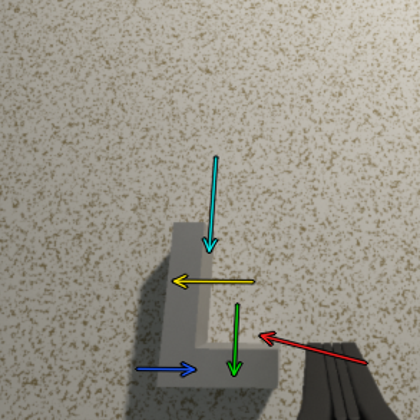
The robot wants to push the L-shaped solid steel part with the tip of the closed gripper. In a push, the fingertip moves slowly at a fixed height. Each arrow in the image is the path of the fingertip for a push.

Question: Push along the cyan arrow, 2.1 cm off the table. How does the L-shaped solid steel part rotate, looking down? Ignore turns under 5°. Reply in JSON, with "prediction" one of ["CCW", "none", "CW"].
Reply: {"prediction": "none"}
